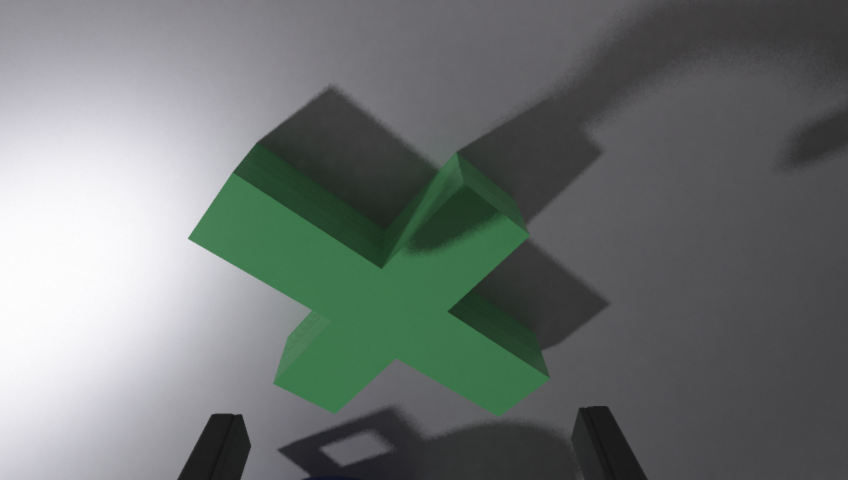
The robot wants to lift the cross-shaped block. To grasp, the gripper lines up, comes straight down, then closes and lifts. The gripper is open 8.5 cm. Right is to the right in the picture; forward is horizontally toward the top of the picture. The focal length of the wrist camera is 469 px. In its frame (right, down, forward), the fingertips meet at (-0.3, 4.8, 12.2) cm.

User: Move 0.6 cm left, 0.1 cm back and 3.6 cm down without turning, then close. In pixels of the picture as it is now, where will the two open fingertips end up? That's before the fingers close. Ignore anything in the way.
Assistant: (262, 336) and (522, 332)

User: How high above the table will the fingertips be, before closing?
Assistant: 3.3 cm

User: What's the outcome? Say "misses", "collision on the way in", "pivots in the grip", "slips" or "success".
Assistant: misses

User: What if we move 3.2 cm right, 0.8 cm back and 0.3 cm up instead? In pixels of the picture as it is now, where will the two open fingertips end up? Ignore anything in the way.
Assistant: (371, 456) and (689, 448)
